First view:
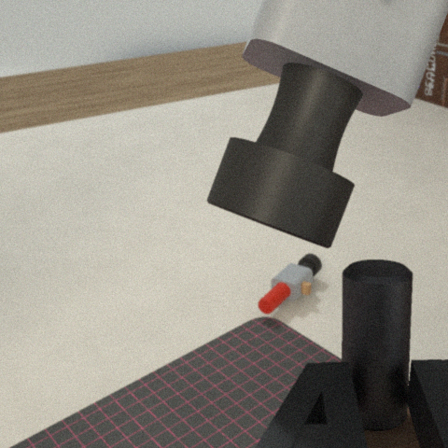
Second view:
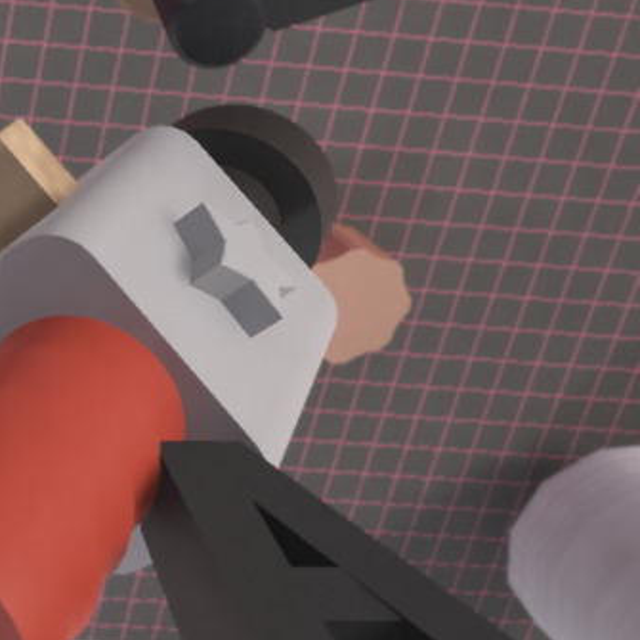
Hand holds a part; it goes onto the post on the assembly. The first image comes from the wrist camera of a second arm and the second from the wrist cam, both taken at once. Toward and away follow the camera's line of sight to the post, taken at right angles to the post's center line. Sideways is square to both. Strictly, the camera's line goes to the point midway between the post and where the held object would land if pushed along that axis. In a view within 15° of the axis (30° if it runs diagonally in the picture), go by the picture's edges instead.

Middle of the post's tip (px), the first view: (377,267)
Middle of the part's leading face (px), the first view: (268,225)
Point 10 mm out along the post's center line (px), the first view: (379,179)
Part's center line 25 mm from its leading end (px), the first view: (342,29)
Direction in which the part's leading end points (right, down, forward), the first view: [-0.35, 0.93, 0.05]
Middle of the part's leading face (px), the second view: (235,194)
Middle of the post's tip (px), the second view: (218,28)
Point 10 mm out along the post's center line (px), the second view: (244,77)
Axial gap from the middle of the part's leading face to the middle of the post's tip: 3.5 mm
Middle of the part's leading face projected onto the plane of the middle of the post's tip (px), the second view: (227,175)
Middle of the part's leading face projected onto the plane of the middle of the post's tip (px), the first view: (268,253)
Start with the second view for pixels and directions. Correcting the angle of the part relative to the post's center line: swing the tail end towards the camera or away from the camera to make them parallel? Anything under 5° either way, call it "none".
Away
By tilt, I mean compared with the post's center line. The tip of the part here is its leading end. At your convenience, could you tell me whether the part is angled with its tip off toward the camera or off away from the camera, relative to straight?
Away
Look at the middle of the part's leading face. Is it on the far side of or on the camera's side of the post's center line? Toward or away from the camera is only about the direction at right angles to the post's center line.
Far side
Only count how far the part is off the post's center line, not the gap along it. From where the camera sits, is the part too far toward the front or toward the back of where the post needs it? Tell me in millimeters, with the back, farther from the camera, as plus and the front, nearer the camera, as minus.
+13.3 mm
